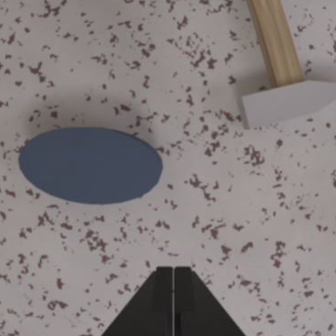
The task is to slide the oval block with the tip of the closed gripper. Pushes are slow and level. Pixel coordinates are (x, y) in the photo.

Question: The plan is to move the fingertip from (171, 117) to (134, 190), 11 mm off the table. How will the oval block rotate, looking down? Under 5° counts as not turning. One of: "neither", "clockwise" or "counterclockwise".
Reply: clockwise
